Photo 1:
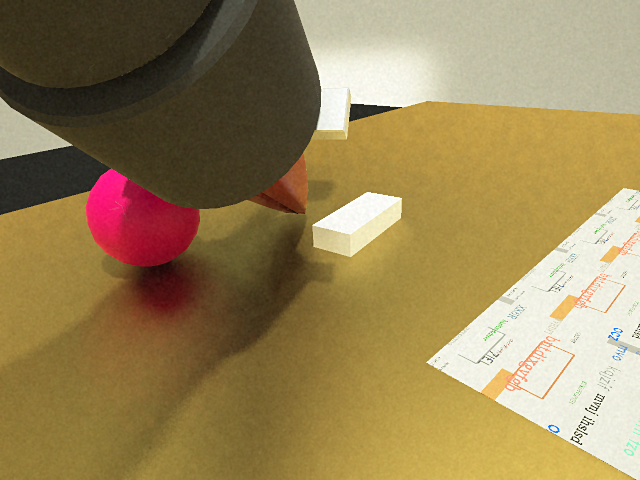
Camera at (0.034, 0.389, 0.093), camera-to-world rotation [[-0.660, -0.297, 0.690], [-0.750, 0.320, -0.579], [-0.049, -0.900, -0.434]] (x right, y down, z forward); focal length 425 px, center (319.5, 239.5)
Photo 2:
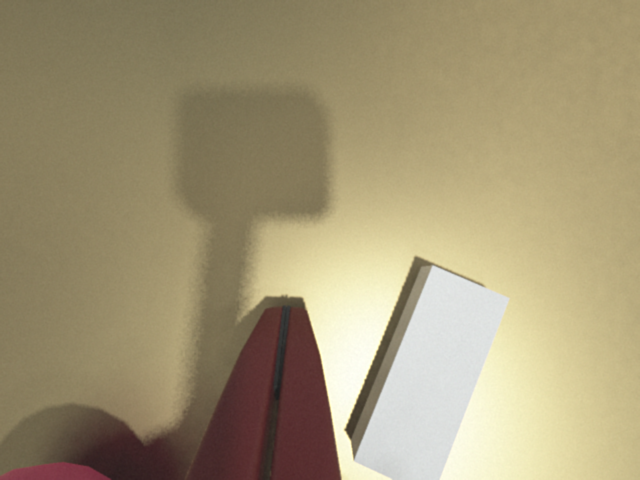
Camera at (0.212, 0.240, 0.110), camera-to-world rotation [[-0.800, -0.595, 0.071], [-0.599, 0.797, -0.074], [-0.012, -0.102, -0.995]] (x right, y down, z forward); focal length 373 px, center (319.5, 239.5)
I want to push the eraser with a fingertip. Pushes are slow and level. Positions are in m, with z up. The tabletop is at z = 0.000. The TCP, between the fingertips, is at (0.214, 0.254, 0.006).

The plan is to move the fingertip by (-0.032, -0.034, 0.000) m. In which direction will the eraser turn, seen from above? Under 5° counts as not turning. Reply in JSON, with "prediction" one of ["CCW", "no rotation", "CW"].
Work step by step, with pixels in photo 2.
The push goes from (287, 312) to (456, 283).
In photo 2, it goes mostly right.
The center of mass is at (426, 372).
The push's line passes above the center of mass.
Pushing right, above the center of mass, turns it clockwise.
Answer: {"prediction": "CW"}

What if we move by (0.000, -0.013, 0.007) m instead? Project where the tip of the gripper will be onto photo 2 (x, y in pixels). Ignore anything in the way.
(314, 275)
